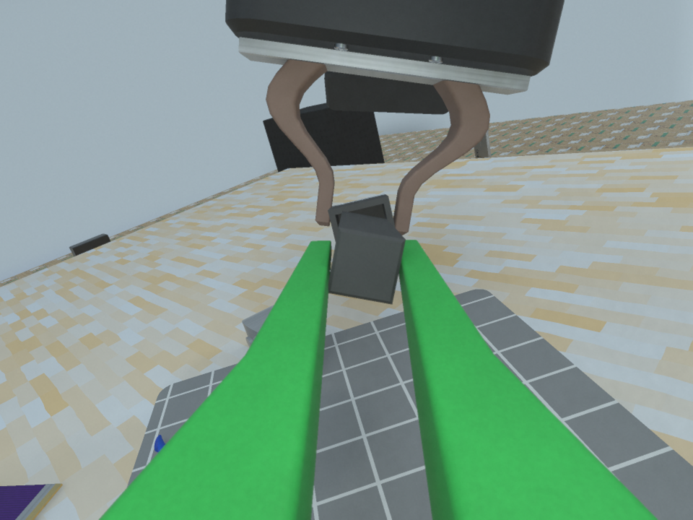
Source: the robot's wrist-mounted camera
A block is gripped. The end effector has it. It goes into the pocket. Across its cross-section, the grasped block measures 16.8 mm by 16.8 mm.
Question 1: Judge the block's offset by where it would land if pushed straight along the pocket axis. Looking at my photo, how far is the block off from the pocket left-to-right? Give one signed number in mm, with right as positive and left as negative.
-1.8 mm
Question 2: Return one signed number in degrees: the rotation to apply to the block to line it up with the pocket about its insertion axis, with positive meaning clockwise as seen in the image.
-24
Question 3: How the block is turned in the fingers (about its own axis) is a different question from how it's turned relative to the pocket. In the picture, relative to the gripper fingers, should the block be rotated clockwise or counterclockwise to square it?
It should be rotated counterclockwise.
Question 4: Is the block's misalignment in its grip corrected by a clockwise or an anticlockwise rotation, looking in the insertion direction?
Anticlockwise
